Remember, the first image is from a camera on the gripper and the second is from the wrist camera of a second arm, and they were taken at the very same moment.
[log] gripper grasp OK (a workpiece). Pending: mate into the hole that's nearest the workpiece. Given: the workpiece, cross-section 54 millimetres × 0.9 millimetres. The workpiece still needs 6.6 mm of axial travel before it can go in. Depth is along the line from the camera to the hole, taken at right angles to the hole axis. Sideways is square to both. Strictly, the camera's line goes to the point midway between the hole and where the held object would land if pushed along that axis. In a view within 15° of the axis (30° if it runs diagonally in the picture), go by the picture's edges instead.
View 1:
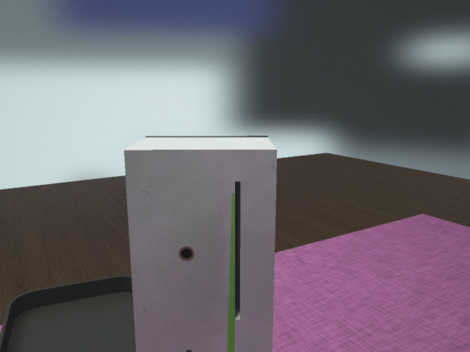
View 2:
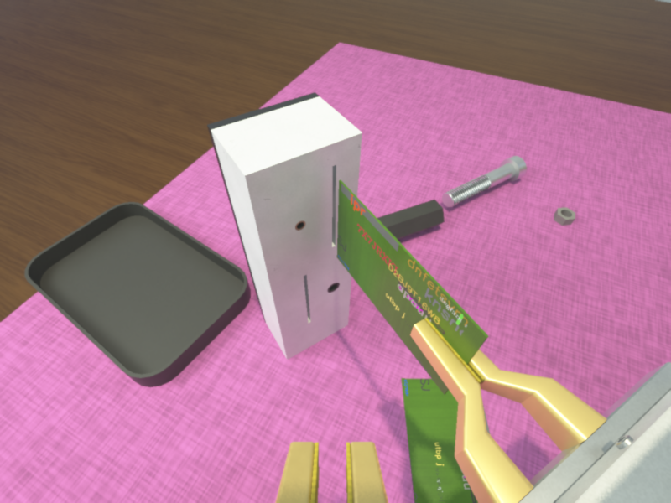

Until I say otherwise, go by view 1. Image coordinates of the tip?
[233, 265]
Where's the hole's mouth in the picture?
[237, 253]
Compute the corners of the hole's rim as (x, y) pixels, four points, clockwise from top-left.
[234, 182], [240, 182], [240, 318], [234, 318]
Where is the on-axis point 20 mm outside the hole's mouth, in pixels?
[238, 278]
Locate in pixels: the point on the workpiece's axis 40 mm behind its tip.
[232, 333]
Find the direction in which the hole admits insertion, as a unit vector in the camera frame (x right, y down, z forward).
[-0.01, -0.21, 0.98]
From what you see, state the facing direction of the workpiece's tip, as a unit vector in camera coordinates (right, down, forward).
[0.00, -0.22, 0.97]
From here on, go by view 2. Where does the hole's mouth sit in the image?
[334, 210]
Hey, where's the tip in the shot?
[338, 222]
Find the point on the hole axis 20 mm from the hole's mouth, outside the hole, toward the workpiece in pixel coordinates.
[356, 236]
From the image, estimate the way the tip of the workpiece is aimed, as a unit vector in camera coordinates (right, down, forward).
[-0.53, -0.67, 0.53]
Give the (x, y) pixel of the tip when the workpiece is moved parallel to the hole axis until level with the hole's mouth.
[331, 214]
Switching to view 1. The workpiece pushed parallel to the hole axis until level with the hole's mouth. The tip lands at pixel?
[233, 258]
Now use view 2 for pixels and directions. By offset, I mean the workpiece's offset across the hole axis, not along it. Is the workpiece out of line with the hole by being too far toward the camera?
No
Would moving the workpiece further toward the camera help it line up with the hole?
Yes
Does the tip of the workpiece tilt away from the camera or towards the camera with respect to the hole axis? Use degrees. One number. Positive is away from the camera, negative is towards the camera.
-0.1
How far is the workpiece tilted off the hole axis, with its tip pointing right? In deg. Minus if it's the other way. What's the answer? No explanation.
+0.8
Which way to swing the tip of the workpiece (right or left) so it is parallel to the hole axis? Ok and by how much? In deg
Left, 0.8 degrees
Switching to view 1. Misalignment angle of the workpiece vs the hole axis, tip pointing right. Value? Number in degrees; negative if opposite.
+0.7
